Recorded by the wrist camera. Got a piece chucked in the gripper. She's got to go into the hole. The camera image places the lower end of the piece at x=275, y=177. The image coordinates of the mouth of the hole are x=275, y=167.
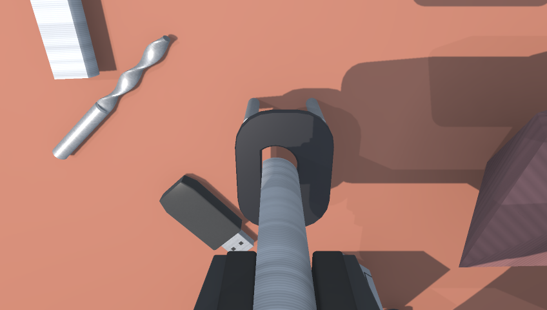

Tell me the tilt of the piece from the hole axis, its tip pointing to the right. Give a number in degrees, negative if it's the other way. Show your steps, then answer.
Tip at x=275, y=177
50 mm back along its center line: x=277, y=291
If it were straight, that would be at x=277, y=291
The difference has a component of 0.1 px to the left
At about 4.71 px/mm, that's 0.1 / 4.71 = 0.0 mm
Its rear end leans asin(0.0 / 50) = 0° that way
=> 0
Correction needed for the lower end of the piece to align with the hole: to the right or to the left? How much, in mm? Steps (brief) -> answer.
Tip at x=275, y=177, hole at x=275, y=167
Gap along the axis ≈ 8.0 mm
Pushed straight in, it lands at x=275, y=167
Its miss has a component of 0.5 px to the right
Scale that way ≈ 2.72 px/mm
Offset = 0.5 / 2.72 = 0.2 mm
=> left, 0.2 mm
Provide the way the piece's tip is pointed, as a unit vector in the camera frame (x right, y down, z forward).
[0.00, -0.42, 0.91]
